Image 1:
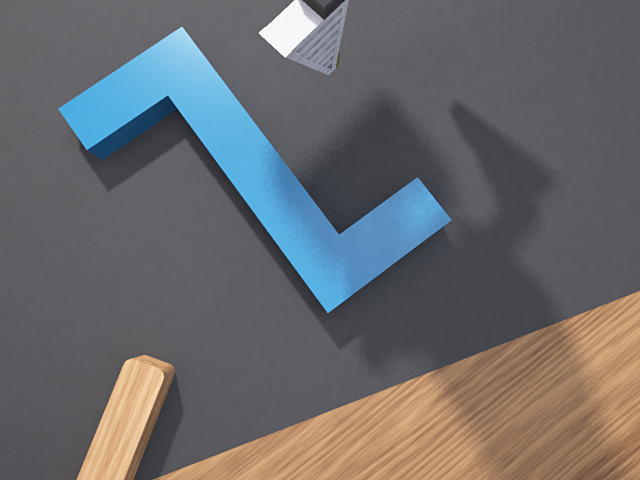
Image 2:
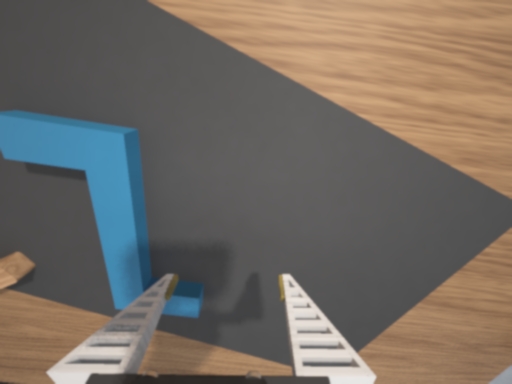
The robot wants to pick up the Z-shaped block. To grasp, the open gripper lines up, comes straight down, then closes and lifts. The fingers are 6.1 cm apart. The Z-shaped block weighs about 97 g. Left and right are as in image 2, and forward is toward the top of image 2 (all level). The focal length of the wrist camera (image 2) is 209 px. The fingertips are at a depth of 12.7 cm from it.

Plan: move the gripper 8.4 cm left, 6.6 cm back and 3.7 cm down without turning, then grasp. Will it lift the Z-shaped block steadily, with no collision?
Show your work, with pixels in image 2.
Open fingertips: (112, 295) and (178, 295)
Their height above the table: 0.9 cm
Way in: a finger hits the Z-shaped block at (178, 303).
Answer: No

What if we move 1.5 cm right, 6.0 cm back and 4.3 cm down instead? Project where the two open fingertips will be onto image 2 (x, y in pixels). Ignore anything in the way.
(221, 286) and (288, 286)

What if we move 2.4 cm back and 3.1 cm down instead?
(196, 267) and (273, 267)

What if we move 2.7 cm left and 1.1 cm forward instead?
(128, 261) and (232, 262)

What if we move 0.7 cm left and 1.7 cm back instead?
(171, 295) and (266, 295)
